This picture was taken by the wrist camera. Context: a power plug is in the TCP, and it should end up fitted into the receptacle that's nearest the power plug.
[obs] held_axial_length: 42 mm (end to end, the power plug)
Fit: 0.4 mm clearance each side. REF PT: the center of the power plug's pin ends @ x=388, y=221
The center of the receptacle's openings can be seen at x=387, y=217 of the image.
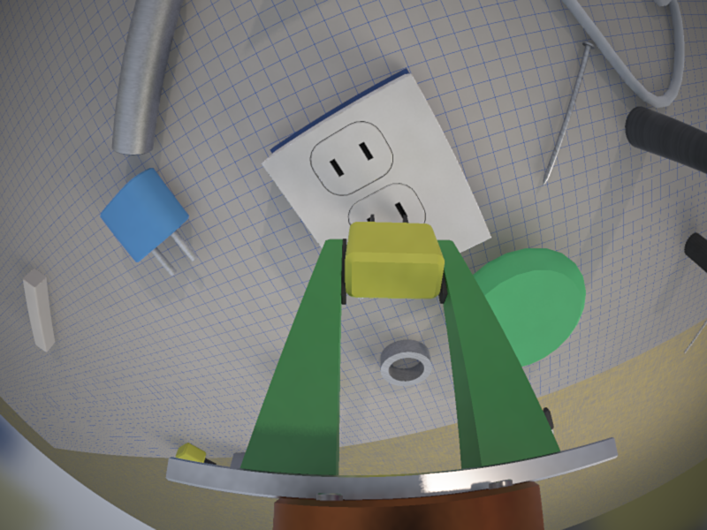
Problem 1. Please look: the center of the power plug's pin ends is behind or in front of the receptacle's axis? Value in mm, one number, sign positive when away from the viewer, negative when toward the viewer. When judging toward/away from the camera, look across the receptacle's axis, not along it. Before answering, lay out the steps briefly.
Tip at x=388, y=221, receptacle at x=387, y=217
Gap along the axis ≈ 1.7 mm
Pushed straight in, it lands at x=388, y=219
Its miss has a component of 2.2 px away from the viewer
Scale that way ≈ 2.3 px/mm
Offset = 2.2 / 2.3 = 1.0 mm
Final answer: +1.0
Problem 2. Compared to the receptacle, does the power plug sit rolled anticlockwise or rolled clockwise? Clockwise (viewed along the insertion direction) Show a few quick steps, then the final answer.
Across its tip, its midline runs from x=370, y=221 to x=406, y=222
Matched to the receptacle, that would run from x=372, y=229 to x=404, y=213
So it's rolled about 31° clockwise
Final answer: clockwise
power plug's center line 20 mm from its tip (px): x=390, y=245
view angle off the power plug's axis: 24 degrees
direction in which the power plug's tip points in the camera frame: [0.05, -0.51, 0.86]
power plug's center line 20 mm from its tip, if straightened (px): x=391, y=245
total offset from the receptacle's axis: 1.0 mm
